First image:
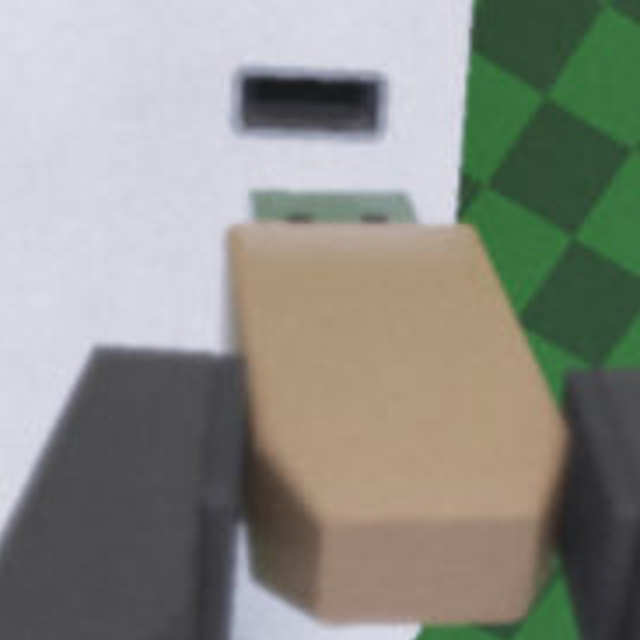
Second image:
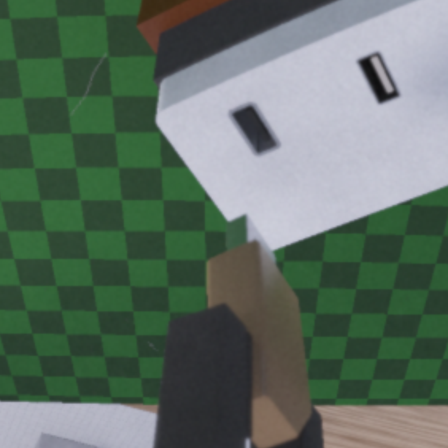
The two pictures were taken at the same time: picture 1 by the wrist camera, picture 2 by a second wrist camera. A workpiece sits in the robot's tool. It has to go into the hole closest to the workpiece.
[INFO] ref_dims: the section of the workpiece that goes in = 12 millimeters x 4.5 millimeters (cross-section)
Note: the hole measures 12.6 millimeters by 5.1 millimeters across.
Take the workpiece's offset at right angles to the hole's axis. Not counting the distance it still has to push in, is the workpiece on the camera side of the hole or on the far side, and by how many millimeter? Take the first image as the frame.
On the camera side, 1.5 mm.
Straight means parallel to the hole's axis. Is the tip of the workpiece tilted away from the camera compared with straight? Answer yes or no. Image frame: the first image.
no
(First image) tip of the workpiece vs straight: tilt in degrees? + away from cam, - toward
-4.8°
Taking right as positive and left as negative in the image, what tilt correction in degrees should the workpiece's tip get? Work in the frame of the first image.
3.7°
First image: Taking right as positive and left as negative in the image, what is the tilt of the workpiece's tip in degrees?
-3.7°
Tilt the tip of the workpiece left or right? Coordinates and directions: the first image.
Right
